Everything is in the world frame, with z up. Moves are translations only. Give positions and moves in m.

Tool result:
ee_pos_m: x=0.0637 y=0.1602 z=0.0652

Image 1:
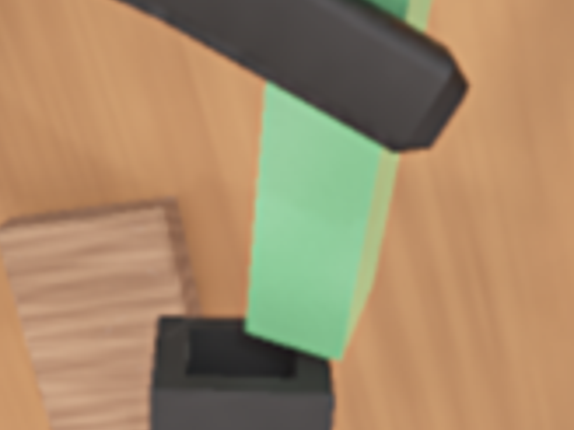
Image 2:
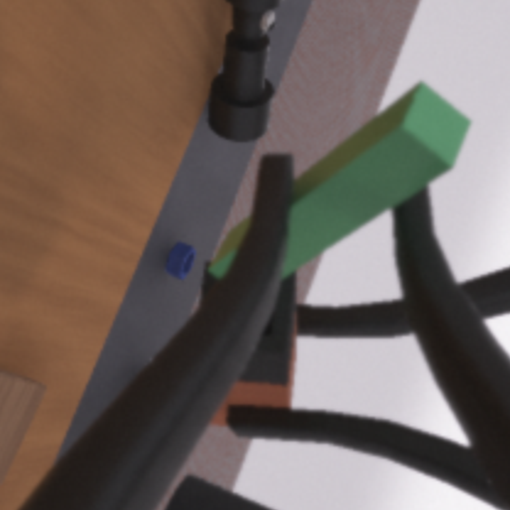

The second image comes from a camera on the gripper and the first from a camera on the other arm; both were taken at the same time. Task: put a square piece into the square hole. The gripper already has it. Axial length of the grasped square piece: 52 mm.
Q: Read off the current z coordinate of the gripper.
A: 0.0652 m
